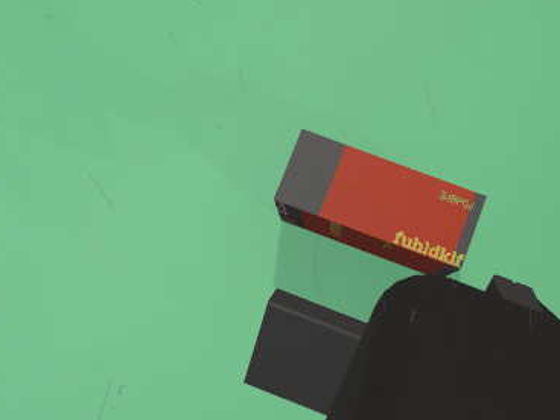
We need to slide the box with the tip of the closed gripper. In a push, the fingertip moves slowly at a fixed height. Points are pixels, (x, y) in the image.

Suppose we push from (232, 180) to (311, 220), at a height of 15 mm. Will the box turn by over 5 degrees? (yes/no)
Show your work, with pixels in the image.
In the image, it goes mostly right.
The center of mass is at (375, 209).
The push's line passes below the center of mass.
Pushing right, below the center of mass, turns it counterclockwise.
Answer: yes
